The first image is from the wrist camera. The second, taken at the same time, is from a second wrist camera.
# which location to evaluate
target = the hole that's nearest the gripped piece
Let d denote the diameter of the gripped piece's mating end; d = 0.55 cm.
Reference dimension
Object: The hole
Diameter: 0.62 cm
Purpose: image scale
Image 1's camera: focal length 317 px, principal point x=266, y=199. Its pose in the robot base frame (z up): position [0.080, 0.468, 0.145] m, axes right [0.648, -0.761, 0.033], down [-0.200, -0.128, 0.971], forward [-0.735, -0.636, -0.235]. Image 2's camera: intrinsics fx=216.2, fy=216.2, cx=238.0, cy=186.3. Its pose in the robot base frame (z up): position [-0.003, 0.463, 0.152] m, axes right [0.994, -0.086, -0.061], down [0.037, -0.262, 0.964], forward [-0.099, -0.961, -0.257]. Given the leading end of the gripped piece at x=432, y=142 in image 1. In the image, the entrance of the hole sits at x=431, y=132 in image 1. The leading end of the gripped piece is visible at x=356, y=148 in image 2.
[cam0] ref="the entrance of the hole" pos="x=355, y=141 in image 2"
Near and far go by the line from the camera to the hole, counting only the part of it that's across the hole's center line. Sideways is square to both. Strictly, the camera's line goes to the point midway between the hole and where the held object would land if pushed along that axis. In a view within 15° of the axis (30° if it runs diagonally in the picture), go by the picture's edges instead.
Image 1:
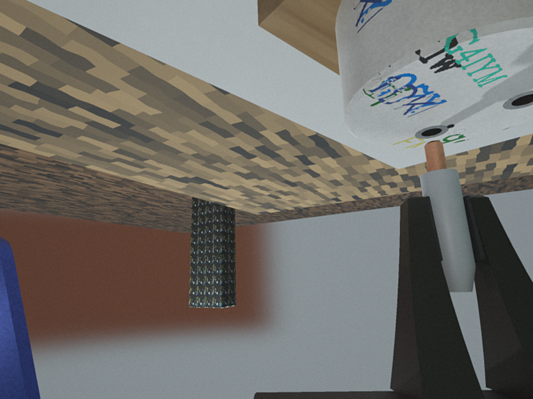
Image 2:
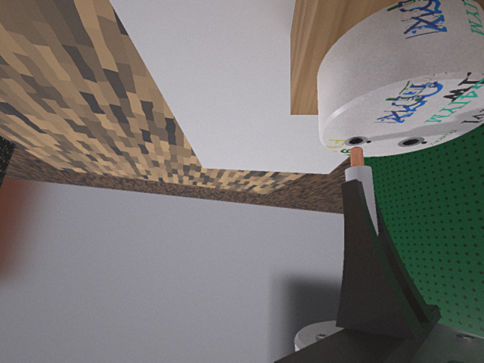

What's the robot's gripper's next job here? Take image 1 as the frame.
It's lined up and straight, so push it straight in.
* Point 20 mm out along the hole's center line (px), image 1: x=441, y=190
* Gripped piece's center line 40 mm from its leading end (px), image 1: x=454, y=266
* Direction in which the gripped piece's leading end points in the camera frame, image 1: [-0.03, -0.97, 0.24]
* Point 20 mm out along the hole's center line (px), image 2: x=359, y=180
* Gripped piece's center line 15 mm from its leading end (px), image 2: x=358, y=177
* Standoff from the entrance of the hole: 4 mm
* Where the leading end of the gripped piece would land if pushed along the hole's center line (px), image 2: x=355, y=141
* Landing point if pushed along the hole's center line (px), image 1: x=431, y=132
